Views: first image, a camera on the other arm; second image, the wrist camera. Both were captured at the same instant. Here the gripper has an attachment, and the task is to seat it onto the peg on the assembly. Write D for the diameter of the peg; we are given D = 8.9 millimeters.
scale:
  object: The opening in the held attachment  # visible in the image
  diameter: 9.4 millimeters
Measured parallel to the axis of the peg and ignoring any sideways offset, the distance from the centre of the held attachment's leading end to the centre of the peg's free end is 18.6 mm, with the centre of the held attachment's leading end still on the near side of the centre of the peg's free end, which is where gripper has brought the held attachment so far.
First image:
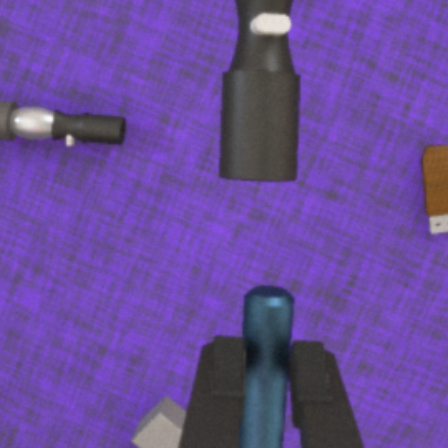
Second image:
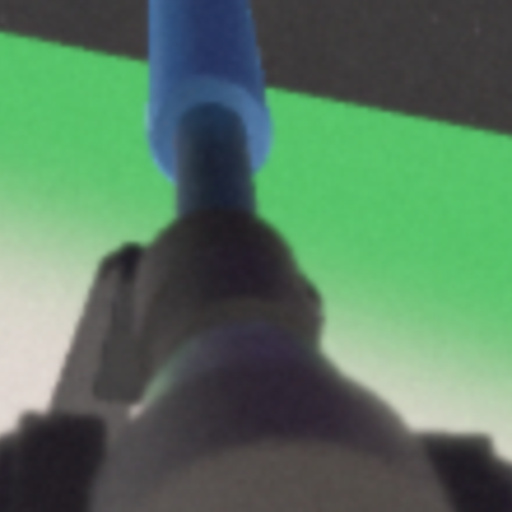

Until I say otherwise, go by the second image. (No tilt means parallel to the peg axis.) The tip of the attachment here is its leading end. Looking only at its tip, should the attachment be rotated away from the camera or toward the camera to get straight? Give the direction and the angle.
Toward the camera, 7°
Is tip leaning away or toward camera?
away
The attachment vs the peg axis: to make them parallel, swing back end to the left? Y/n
yes
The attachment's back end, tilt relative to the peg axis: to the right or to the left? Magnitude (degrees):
right, 2 deg
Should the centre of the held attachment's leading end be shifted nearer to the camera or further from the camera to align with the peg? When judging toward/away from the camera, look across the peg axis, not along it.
further
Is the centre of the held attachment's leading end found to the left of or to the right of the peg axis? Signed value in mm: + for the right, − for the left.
-0.4
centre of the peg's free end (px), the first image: (269, 291)
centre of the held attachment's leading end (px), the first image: (257, 178)
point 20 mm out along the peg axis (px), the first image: (276, 179)
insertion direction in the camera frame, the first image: [-0.04, 0.99, 0.17]
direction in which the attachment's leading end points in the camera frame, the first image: [-0.03, 1.00, 0.05]
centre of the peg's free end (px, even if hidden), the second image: (223, 296)
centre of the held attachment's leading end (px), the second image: (218, 285)
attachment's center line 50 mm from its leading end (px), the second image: (256, 480)
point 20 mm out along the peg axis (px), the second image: (230, 379)
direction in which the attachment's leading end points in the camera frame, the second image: [-0.03, -0.05, 1.00]
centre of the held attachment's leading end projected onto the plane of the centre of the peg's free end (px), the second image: (213, 215)
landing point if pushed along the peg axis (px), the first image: (252, 277)
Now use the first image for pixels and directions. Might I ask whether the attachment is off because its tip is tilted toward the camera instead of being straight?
Yes
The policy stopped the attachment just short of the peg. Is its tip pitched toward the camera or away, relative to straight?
Its tip is pitched toward the camera.
